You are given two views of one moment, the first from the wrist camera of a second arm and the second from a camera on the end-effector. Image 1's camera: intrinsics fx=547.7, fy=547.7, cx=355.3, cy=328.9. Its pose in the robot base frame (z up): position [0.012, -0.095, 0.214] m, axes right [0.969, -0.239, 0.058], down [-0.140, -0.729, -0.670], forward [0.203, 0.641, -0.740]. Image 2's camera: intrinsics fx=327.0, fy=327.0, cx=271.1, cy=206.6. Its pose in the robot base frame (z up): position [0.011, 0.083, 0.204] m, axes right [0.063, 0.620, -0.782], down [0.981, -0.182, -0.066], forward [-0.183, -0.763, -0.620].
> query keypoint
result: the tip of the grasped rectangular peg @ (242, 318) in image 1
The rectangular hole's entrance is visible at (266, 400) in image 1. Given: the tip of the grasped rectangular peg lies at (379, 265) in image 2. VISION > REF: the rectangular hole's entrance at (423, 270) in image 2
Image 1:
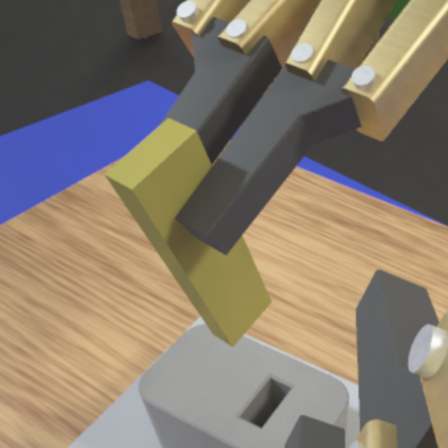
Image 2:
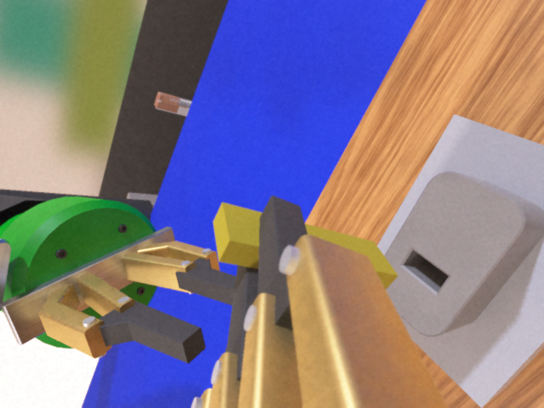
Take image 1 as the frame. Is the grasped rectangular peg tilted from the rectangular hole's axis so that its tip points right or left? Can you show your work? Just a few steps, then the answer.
Tip at (242, 318)
50 mm back along its center line: (173, 192)
If it were straight, that would be at (220, 158)
The difference has a component of 50.0 px left
At about 4.92 px/mm, that's 50.0 / 4.92 = 10.2 mm
Its rear end leans asin(10.2 / 50) = 12° that way, so its tip points right
Answer: Right

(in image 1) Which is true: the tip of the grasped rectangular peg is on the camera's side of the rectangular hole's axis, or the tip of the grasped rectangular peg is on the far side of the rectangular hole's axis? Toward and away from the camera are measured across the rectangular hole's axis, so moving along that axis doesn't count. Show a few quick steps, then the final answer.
Image 1: tip at (242, 318), rectangular hole at (266, 400)
Image 2: tip at (379, 265), rectangular hole at (423, 270)
Let g be the gap along the axis, d the offset away from image 1's camera, and s the offset to the right in image 1
s ≈ -3.8 mm
In image 1 it looks 23.8 mm out along the axis: 0.57 g + 0.82 d + 0.01 s = 23.8
In image 2 it looks 14.1 mm out along the axis: 0.46 g - 0.89 d + 0.09 s = 14.1
Solving: g = 37.4 mm, d = 3.1 mm
Answer: Far side

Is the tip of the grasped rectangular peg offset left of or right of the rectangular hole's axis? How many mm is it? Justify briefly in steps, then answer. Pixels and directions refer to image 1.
Tip at (242, 318), rectangular hole at (266, 400)
Gap along the axis ≈ 37.3 mm
Pushed straight in, it lands at (253, 394)
Its miss has a component of 11.8 px left
Scale that way ≈ 3.07 px/mm
Offset = 11.8 / 3.07 = 3.8 mm
Answer: Left, 3.8 mm

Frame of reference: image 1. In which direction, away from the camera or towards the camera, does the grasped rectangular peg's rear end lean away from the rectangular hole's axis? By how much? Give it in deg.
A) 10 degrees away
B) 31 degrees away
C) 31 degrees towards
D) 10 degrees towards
D

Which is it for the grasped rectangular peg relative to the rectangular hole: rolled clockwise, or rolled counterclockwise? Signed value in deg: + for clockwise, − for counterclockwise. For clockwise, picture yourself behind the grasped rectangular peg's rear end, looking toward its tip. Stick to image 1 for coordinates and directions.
8
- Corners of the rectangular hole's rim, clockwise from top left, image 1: (270, 376), (292, 386), (261, 426), (238, 415)
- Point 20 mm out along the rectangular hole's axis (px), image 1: (261, 362)
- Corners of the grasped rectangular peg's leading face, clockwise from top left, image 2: (374, 241), (398, 275), (384, 290), (362, 256)
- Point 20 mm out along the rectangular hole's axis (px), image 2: (398, 273)
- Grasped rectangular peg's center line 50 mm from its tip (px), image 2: (254, 237)
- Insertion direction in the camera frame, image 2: [0.78, 0.07, 0.62]
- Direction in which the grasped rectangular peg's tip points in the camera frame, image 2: [0.87, 0.24, 0.43]
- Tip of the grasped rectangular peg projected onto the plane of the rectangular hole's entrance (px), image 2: (429, 261)
